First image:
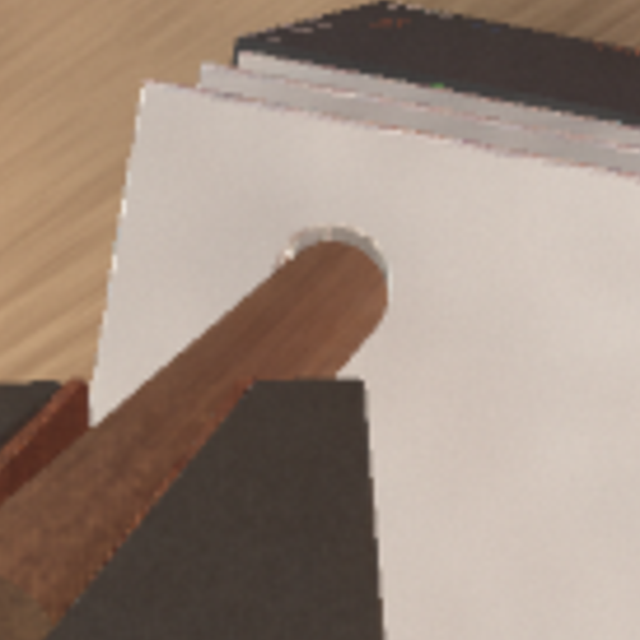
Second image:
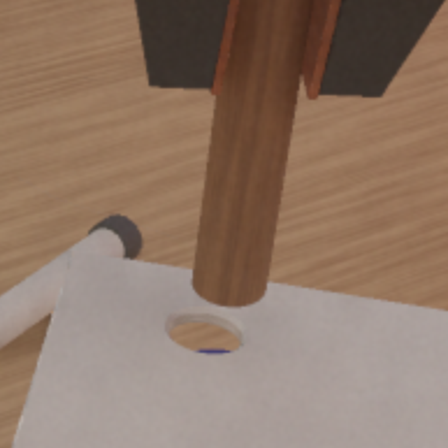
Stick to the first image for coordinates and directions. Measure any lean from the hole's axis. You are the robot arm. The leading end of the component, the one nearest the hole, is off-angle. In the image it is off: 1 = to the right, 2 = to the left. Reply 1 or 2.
1
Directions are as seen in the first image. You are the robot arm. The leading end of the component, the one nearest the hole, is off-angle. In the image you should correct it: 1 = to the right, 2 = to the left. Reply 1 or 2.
2
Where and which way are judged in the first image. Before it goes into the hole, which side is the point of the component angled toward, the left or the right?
It's angled toward the right.
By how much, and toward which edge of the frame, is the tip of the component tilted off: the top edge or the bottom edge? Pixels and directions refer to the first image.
4° toward the top edge
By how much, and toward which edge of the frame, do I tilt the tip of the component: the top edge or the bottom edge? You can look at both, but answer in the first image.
4° toward the bottom edge
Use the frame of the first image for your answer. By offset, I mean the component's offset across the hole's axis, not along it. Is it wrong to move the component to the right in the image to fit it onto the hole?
Yes
